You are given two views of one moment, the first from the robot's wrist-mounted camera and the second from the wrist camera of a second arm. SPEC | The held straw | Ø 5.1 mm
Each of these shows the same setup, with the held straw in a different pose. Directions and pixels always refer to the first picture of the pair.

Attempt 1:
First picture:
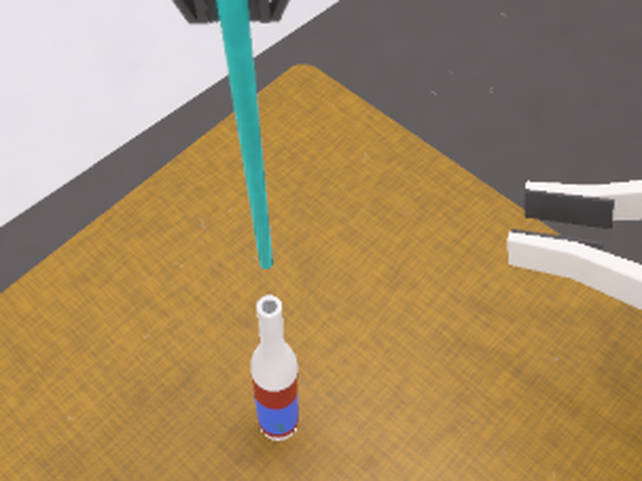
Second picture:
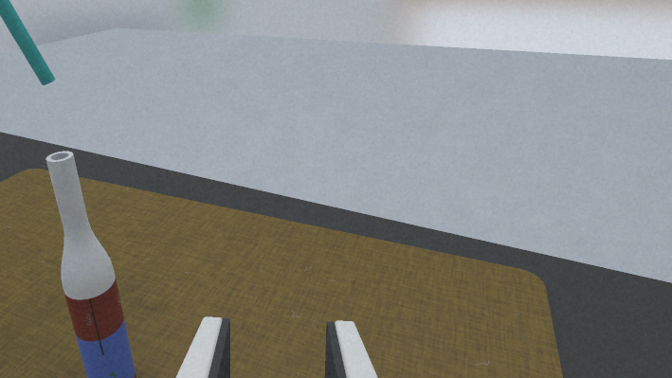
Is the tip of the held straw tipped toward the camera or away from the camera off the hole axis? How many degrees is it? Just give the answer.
away, 17 degrees

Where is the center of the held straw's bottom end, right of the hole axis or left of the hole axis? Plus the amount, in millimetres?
0 mm
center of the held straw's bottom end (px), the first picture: (266, 262)
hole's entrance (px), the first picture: (269, 306)

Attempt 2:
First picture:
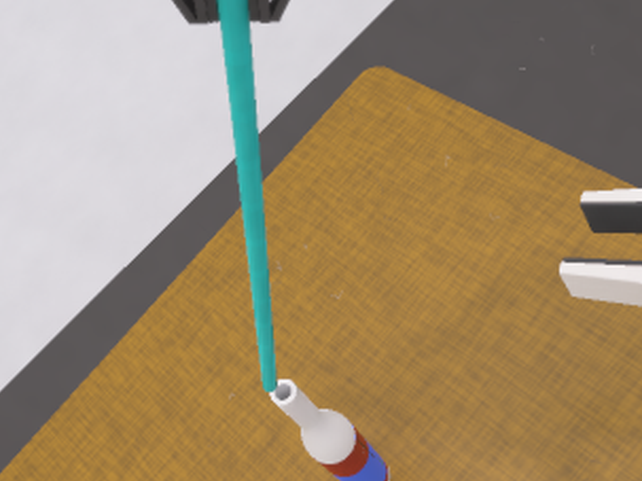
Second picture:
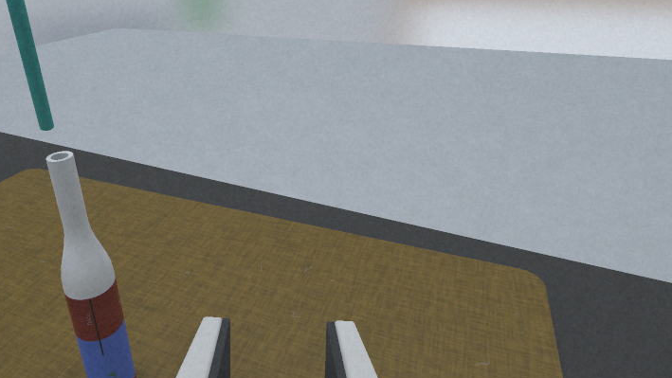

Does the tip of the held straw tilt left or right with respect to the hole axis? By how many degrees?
left, 18 degrees

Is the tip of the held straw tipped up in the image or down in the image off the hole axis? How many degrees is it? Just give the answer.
down, 2 degrees

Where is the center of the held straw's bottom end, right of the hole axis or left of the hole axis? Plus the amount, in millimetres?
0 mm
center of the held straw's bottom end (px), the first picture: (270, 385)
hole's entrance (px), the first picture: (283, 391)

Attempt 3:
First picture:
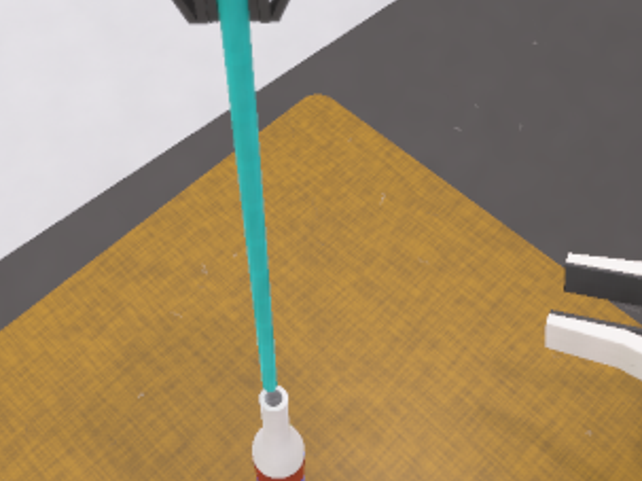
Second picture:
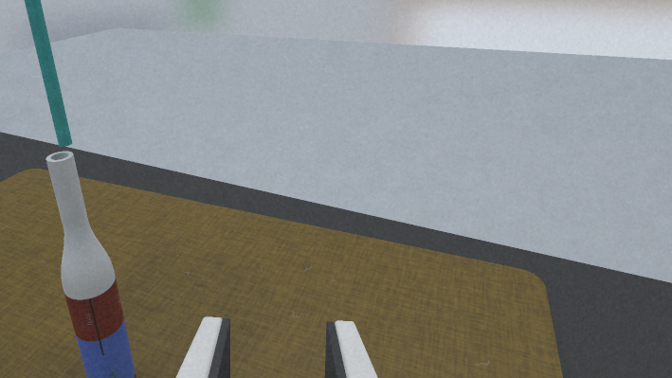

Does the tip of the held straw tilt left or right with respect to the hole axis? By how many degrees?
0 degrees

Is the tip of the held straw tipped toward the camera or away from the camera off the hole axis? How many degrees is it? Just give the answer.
0 degrees

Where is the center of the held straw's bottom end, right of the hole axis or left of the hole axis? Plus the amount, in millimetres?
left, 1 mm
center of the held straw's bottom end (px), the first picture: (270, 385)
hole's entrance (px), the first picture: (273, 398)

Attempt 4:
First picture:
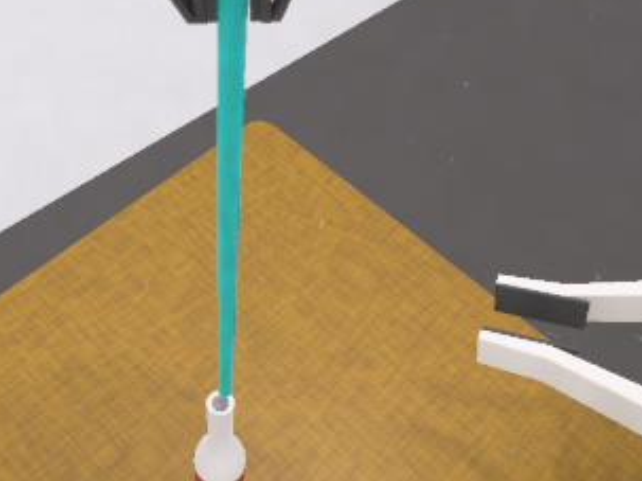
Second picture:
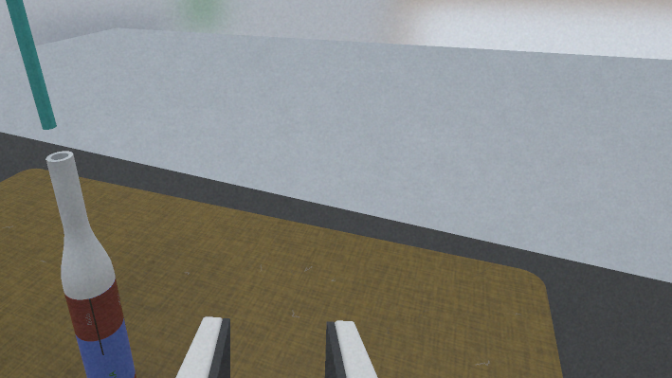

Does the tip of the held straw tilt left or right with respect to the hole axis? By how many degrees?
0 degrees

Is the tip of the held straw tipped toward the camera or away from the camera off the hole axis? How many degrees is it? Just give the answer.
away, 2 degrees

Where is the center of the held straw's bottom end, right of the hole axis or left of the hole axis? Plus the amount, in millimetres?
right, 2 mm
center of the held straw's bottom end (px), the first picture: (225, 390)
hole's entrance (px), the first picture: (220, 402)

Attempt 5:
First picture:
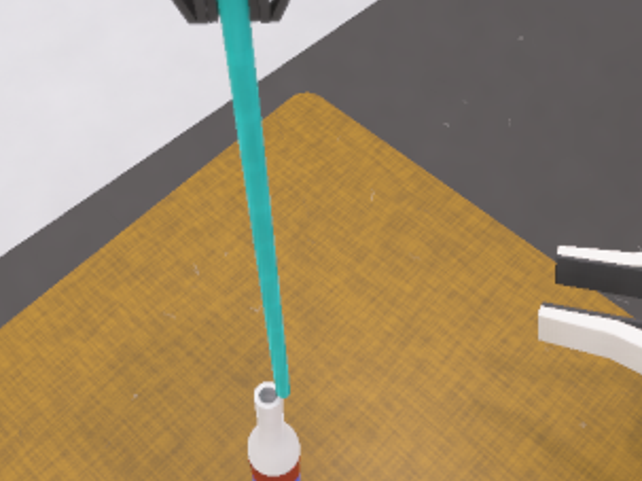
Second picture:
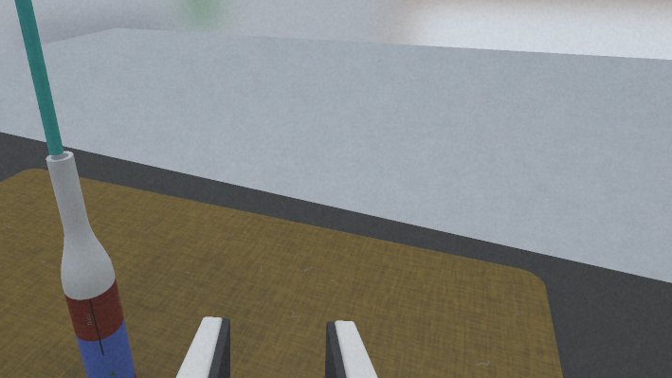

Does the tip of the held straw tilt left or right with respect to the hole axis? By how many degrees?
right, 2 degrees

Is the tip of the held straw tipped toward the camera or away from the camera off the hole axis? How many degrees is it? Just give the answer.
toward, 1 degree

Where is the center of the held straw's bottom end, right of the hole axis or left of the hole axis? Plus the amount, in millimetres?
right, 5 mm
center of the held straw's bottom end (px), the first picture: (283, 391)
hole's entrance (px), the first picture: (268, 395)
